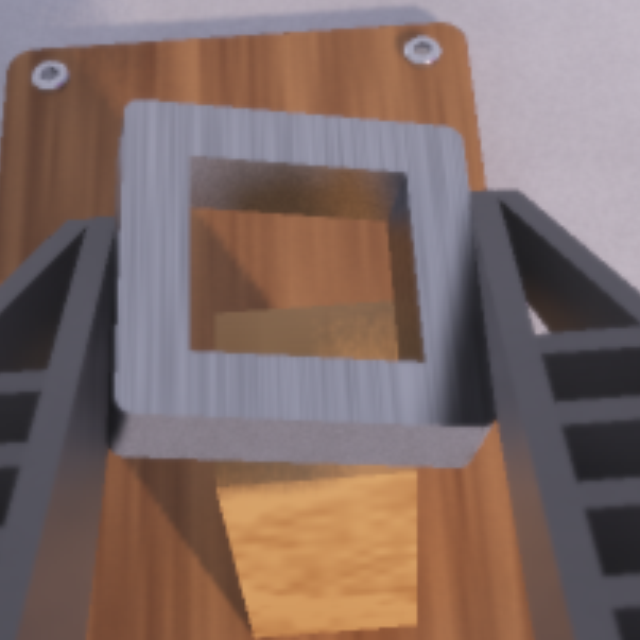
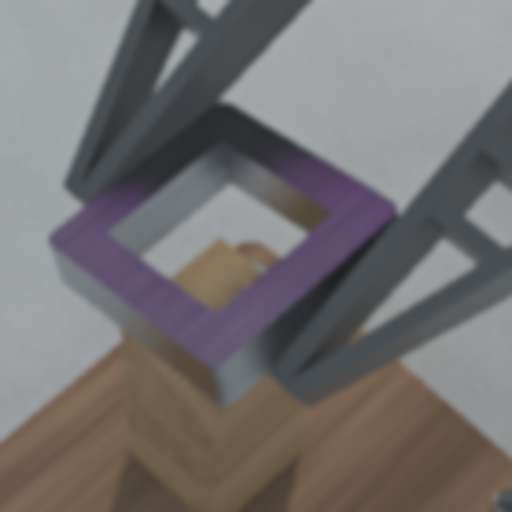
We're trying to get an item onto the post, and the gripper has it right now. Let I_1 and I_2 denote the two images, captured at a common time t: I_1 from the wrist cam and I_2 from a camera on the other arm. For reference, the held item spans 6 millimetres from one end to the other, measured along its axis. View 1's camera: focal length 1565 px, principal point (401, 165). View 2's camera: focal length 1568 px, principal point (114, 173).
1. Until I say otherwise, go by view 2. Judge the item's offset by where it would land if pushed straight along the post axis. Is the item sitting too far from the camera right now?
No
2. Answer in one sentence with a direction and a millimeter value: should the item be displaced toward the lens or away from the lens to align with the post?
It should be displaced 0.7 mm away from the lens.
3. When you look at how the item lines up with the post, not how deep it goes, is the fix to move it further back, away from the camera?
Yes
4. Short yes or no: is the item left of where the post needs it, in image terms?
No
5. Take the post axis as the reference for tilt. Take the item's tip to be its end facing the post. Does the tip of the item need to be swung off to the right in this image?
No.
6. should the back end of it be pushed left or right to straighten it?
right
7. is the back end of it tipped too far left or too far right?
left
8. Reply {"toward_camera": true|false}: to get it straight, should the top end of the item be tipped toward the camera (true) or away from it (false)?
{"toward_camera": true}
